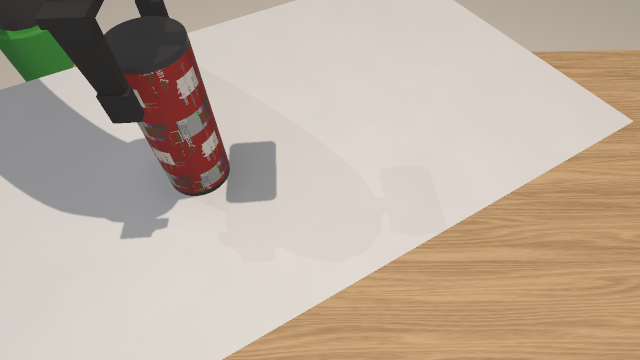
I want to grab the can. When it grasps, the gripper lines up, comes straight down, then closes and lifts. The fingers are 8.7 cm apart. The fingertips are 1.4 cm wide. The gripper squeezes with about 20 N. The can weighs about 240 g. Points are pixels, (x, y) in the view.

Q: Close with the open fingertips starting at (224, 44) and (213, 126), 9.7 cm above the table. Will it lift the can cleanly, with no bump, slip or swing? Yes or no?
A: No
